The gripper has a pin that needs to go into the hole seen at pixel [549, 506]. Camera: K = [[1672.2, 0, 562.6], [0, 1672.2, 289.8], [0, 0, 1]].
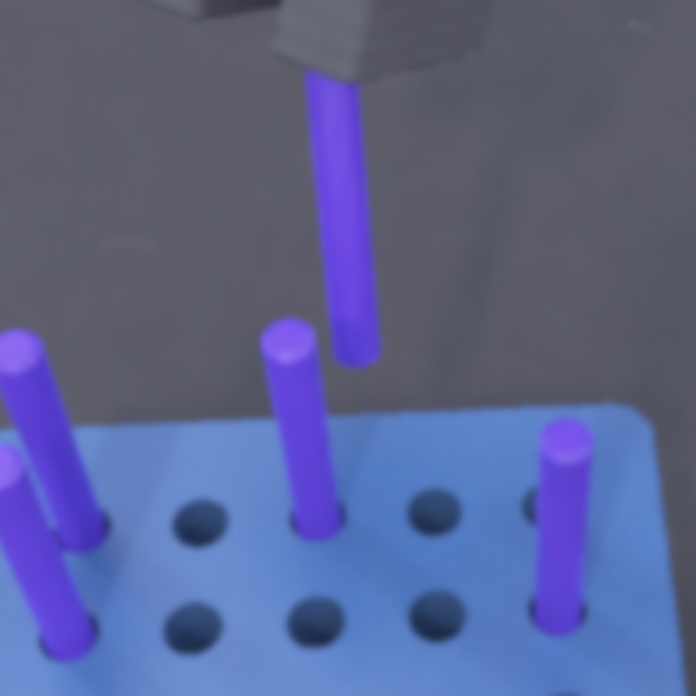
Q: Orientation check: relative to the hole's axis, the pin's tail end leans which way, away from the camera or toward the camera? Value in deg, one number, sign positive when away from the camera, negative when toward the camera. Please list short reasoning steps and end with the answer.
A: Lower end at x=357, y=358
20 mm back along its center line: x=340, y=171
If it were straight, that would be at x=341, y=218
The difference has a component of 55.1 px away from the camera
At about 8.58 px/mm, that's 55.1 / 8.58 = 6.4 mm
Its tail end leans asin(6.4 / 20) = 19° that way, so its lower end points toward the camera
Answer: +19

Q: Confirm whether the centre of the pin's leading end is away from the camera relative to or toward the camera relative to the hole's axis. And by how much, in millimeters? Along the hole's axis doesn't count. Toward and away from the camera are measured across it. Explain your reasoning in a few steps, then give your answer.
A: Lower end at x=357, y=358, hole at x=549, y=506
Gap along the axis ≈ 10.8 mm
Pushed straight in, it lands at x=364, y=422
Its miss has a component of 92.5 px away from the camera
Scale that way ≈ 8.63 px/mm
Offset = 92.5 / 8.63 = 10.7 mm
Answer: away, 10.7 mm

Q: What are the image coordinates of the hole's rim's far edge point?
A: x=547, y=482

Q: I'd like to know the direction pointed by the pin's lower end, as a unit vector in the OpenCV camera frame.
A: [0.01, 0.84, 0.54]

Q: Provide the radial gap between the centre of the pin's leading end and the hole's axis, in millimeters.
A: 20.7 mm
